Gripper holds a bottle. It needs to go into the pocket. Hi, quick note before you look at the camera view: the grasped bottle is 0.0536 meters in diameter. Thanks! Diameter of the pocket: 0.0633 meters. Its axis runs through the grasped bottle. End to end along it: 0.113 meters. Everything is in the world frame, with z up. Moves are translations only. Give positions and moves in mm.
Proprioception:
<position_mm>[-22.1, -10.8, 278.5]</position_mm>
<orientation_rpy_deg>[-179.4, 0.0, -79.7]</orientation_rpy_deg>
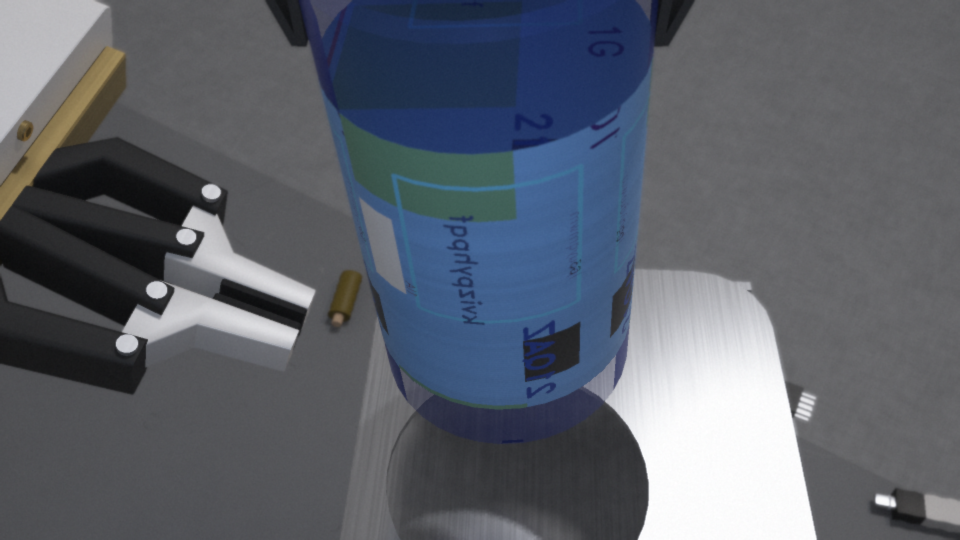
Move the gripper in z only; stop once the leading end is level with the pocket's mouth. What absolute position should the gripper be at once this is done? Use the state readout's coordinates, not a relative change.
[-22.1, -10.8, 247.0]
